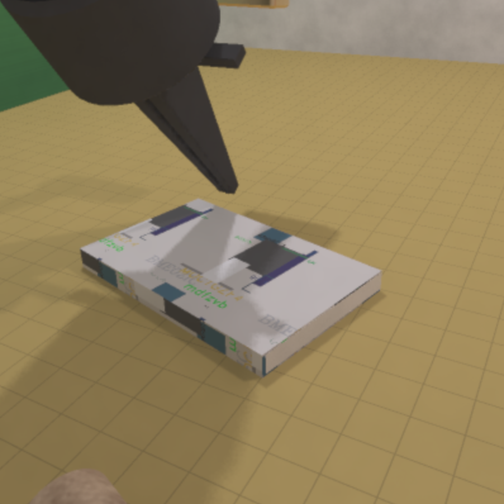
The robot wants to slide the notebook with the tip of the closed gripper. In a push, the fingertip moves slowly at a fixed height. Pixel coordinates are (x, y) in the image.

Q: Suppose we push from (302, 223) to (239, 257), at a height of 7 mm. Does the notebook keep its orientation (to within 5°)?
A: Yes.

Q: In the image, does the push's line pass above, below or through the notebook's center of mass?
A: Through it

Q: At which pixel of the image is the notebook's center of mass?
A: (223, 268)

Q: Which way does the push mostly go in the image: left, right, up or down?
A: left
